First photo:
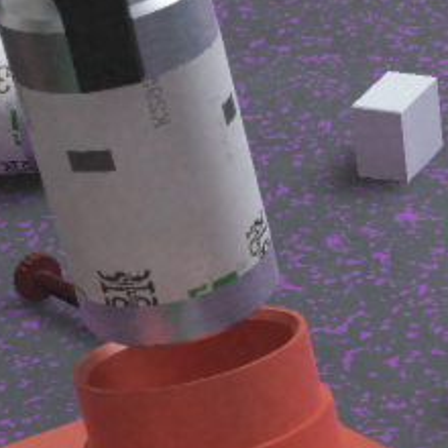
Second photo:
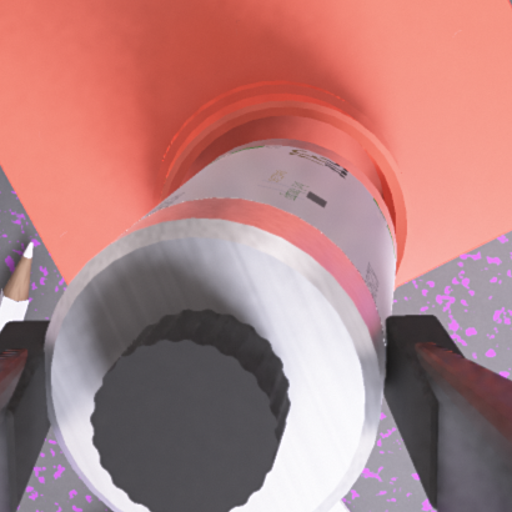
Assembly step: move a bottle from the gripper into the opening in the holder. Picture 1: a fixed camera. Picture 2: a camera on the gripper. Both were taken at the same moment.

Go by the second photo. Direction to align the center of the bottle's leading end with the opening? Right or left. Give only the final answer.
Right
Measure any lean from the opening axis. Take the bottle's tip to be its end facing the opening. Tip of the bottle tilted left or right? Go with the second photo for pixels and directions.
Right
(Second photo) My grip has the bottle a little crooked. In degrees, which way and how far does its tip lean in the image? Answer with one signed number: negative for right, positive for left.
-11°
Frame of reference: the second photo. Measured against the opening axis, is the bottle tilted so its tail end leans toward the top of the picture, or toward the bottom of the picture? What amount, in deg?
Down, 1 degree
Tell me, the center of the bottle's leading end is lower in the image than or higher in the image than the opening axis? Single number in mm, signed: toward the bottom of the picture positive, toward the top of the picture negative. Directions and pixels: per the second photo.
1.5
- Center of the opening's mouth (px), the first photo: [189, 348]
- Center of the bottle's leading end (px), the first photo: [183, 301]
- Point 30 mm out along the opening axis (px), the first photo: [158, 224]
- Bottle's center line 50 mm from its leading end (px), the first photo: [129, 102]
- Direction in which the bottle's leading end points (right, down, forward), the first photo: [0.13, 0.86, 0.50]
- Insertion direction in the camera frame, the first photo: [0.17, 0.93, 0.32]
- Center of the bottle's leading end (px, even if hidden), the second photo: [283, 248]
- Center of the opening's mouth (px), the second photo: [284, 228]
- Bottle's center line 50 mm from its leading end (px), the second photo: [241, 325]
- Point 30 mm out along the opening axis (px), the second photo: [295, 263]
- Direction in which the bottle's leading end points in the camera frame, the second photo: [0.18, -0.17, 0.97]
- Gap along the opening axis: 11.3 mm
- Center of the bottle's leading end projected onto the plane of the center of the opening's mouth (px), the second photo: [280, 235]
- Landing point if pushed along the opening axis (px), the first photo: [195, 348]
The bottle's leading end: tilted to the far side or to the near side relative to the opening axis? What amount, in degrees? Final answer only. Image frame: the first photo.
Far side, 11 degrees
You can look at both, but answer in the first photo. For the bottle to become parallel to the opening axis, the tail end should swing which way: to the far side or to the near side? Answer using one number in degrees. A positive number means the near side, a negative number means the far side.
-11
